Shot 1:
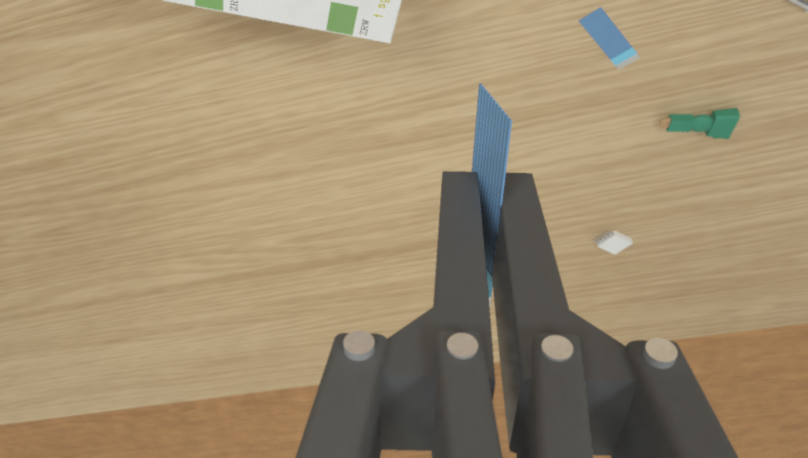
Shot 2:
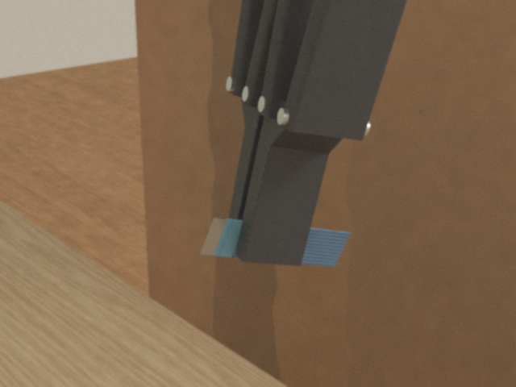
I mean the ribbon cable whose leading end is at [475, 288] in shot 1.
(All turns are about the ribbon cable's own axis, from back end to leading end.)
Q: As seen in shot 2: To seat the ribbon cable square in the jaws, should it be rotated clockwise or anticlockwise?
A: anticlockwise
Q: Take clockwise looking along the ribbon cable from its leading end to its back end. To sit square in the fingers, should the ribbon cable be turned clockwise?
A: no
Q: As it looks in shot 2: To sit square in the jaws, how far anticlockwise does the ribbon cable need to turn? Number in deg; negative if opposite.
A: 19
